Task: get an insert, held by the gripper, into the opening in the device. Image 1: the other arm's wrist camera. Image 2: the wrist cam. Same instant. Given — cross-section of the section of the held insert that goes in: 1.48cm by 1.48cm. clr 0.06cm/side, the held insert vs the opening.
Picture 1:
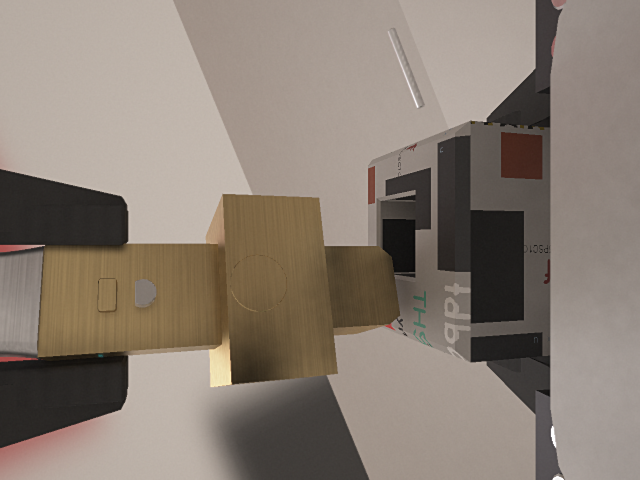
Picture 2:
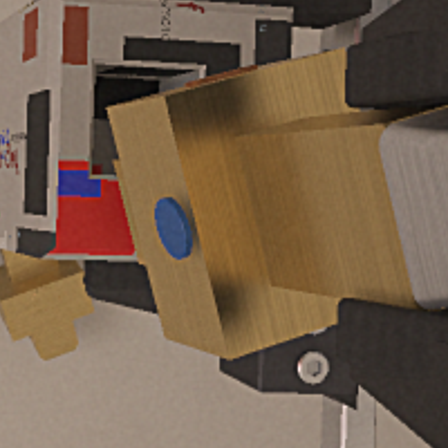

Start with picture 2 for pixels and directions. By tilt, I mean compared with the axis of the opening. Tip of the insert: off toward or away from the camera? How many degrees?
Toward, 3°
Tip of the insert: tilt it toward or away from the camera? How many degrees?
Away, 3°
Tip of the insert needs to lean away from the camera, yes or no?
Yes
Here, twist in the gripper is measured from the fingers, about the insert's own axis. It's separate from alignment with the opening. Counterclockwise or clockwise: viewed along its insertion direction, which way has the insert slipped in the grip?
It has slipped counterclockwise in the grip.
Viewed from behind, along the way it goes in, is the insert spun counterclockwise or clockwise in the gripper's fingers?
counterclockwise
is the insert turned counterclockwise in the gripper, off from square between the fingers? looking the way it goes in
yes
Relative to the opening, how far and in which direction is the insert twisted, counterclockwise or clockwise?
It's twisted 17° counterclockwise.
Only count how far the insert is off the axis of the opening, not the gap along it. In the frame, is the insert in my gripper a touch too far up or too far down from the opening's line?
down
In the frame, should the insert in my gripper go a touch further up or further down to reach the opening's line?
up
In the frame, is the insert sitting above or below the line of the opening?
Below
